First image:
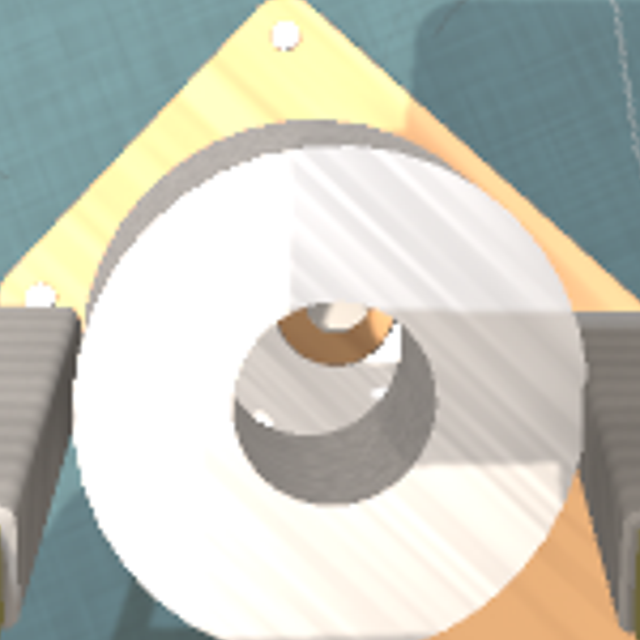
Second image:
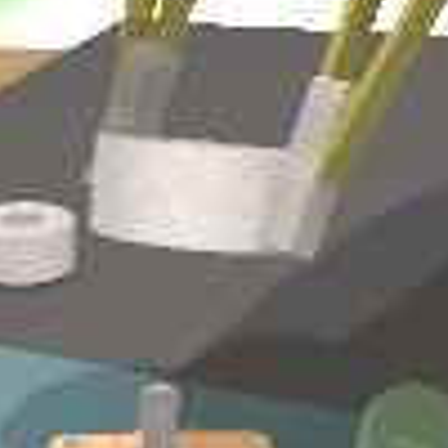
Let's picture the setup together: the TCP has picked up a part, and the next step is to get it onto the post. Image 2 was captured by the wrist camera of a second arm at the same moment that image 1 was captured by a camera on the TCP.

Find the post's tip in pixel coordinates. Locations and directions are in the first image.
(338, 293)

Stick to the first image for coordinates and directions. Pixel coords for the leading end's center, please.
(310, 345)

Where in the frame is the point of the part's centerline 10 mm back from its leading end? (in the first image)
(323, 375)

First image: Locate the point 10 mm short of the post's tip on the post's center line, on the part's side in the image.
(339, 289)

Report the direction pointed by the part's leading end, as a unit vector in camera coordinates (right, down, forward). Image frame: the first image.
[-0.12, -0.02, 0.99]

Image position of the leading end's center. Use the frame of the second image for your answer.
(189, 238)

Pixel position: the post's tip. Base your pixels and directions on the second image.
(160, 391)

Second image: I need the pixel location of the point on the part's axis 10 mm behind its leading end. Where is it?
(195, 187)

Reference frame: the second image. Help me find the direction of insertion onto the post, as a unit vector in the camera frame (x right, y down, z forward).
[0.01, 0.90, 0.44]

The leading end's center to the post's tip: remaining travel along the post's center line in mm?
33.0 mm

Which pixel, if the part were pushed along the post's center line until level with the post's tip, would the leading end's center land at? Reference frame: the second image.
(188, 387)

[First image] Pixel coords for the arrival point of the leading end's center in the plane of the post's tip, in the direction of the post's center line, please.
(312, 346)

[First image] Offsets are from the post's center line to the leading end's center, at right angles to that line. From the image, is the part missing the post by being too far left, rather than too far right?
Yes

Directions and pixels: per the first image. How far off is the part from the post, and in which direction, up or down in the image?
5.5 mm down

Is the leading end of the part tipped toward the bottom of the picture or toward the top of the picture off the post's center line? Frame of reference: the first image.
Up

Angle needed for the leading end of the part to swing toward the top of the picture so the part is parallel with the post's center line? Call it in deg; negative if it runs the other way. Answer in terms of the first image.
-14.0

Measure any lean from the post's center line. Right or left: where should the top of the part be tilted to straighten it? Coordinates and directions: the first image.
left

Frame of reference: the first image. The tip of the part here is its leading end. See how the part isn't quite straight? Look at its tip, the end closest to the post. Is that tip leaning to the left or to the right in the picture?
Left
